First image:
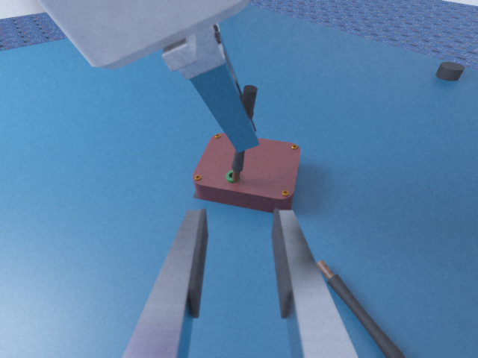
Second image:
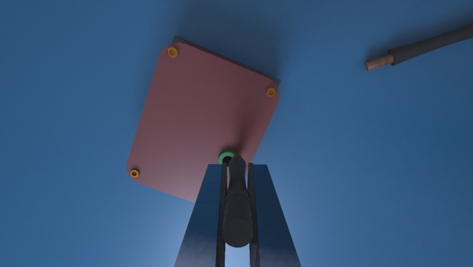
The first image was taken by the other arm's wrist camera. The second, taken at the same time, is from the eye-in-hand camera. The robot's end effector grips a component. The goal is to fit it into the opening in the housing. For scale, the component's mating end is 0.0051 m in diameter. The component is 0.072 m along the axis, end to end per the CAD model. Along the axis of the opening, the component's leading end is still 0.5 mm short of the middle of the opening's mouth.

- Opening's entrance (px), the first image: (232, 175)
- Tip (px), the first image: (235, 179)
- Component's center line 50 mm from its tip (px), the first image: (244, 122)
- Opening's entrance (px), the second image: (227, 161)
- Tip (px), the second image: (237, 159)
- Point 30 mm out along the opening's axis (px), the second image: (225, 192)
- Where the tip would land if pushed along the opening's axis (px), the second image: (237, 158)
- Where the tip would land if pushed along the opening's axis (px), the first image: (235, 179)

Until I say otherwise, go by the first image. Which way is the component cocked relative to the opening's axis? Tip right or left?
Left

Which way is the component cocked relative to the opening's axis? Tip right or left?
Left

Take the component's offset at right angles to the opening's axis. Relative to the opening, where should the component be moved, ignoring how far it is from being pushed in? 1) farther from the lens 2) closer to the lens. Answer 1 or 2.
1
